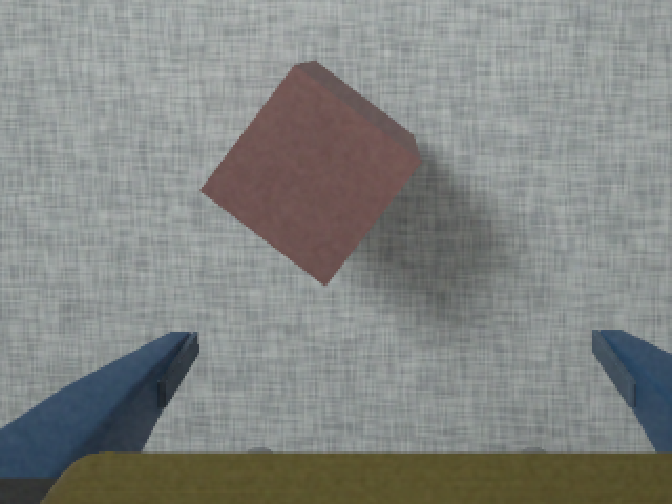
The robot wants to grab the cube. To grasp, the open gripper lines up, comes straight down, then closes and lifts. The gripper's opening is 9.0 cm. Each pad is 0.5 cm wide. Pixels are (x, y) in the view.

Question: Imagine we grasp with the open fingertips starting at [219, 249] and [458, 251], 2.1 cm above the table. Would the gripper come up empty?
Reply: Yes.
